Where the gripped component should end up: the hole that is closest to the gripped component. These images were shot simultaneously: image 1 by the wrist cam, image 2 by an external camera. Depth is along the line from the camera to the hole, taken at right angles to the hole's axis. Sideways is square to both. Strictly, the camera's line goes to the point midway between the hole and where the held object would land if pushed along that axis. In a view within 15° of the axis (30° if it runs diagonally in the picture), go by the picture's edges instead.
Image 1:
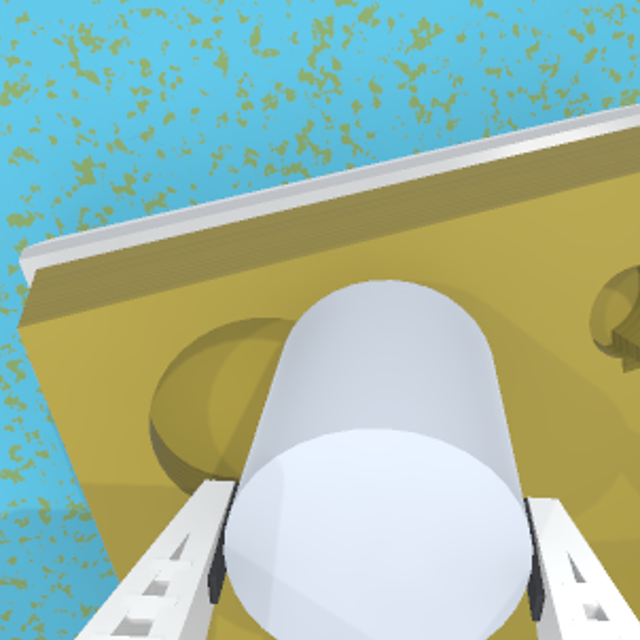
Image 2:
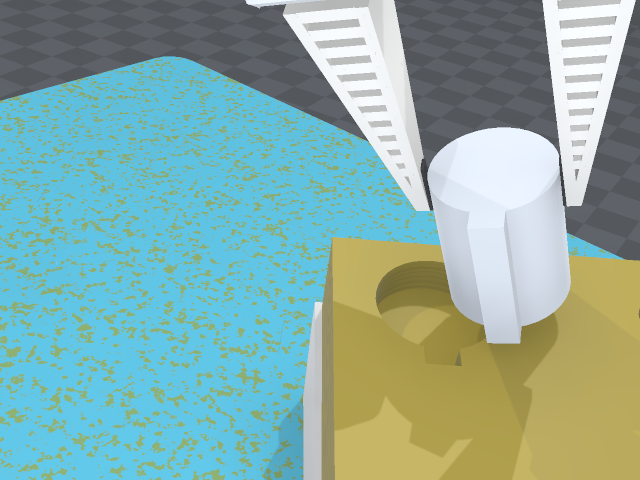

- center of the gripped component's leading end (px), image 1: (386, 381)
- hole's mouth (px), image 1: (261, 419)
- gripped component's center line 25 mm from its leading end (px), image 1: (382, 453)
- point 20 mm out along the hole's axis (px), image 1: (279, 470)
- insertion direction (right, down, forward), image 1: [-0.28, -0.40, 0.87]
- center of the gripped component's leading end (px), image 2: (509, 283)
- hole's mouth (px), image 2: (436, 303)
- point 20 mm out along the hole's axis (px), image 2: (447, 261)
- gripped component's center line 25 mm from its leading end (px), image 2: (501, 230)
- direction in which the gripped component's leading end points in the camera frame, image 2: [0.22, 0.71, 0.66]
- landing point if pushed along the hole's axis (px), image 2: (504, 299)
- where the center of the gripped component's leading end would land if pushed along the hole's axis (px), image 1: (375, 366)
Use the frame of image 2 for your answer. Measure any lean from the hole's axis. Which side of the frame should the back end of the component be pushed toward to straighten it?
Right
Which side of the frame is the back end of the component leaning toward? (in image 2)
Left
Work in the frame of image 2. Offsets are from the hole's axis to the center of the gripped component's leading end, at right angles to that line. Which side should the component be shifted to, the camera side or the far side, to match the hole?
The camera side, 11.6 mm.
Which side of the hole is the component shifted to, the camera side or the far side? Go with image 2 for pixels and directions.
The far side, 11.6 mm.
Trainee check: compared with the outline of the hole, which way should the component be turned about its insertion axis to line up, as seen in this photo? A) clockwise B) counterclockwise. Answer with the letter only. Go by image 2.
B
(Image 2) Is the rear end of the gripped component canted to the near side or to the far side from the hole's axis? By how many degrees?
near side, 5.8 deg
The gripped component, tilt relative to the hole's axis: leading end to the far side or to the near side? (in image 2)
far side
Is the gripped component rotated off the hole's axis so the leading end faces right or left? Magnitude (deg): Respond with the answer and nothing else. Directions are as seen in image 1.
right, 18.2 deg
